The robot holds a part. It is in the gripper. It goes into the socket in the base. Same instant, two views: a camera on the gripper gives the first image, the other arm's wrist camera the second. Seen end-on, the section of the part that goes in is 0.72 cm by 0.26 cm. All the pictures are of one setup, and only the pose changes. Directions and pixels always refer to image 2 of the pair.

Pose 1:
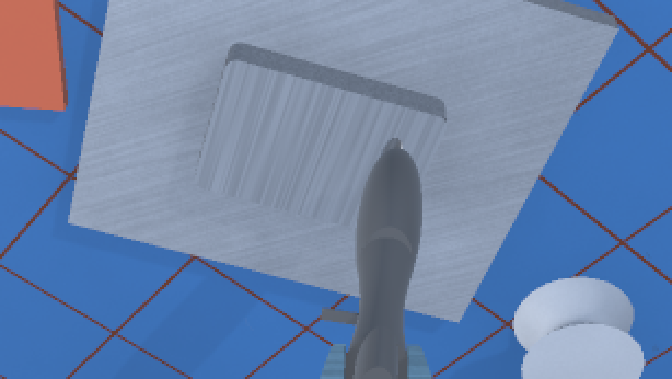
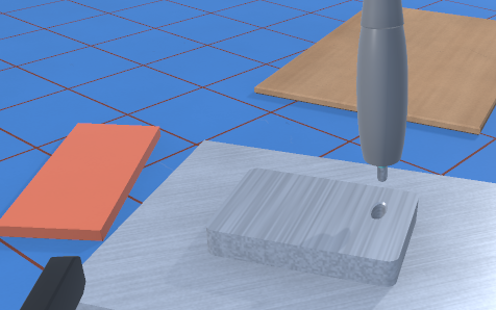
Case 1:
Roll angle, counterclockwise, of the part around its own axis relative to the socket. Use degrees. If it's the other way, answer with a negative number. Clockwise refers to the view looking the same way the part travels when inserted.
10.7

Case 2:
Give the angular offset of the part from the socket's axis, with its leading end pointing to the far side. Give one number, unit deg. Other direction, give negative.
-8.0

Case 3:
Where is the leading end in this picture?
(382, 177)

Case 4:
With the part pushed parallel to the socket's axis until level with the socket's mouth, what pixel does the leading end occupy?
(379, 206)

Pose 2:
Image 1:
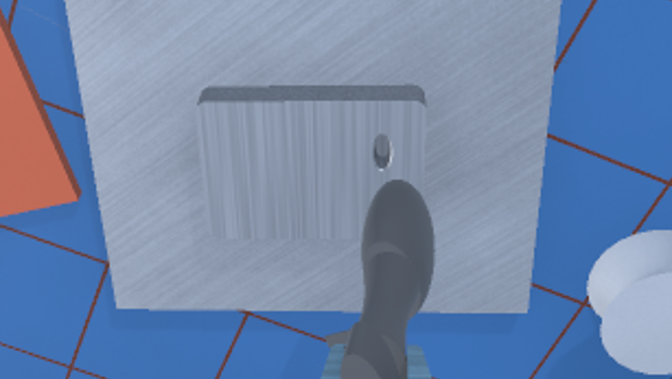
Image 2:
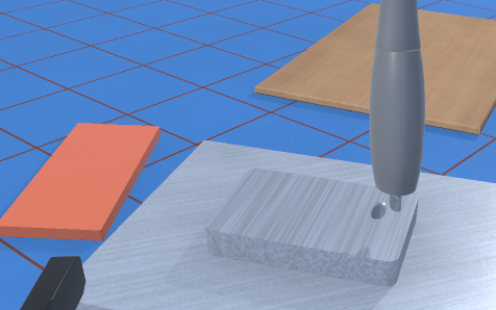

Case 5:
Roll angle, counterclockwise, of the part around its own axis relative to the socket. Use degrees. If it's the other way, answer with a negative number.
19.5

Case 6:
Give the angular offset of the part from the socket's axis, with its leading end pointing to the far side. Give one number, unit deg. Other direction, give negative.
-10.7

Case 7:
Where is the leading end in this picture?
(395, 207)

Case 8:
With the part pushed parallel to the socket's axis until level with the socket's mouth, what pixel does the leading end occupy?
(392, 231)
